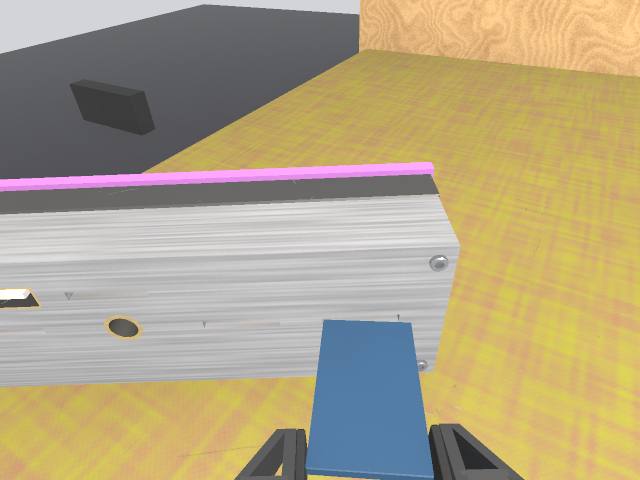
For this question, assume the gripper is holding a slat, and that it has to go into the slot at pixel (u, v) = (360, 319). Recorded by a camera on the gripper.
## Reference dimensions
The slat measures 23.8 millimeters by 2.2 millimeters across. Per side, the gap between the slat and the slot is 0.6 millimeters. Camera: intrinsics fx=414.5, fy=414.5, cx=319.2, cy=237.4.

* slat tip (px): (366, 323)
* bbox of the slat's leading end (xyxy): [323, 319, 411, 328]
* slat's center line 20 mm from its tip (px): (367, 381)
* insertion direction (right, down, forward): [-0.01, -0.61, 0.79]
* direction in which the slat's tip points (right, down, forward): [0.09, -0.49, 0.86]
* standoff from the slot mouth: 14 mm
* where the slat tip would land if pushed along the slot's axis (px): (362, 286)
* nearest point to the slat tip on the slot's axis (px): (364, 356)

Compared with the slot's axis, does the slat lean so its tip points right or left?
right

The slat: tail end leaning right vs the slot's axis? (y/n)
no

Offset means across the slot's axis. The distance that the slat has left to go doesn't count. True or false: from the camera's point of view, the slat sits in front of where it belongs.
True

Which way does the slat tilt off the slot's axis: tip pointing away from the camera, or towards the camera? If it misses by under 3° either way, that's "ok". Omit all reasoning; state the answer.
away

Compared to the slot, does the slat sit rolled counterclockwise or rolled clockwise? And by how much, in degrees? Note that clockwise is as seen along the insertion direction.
0°
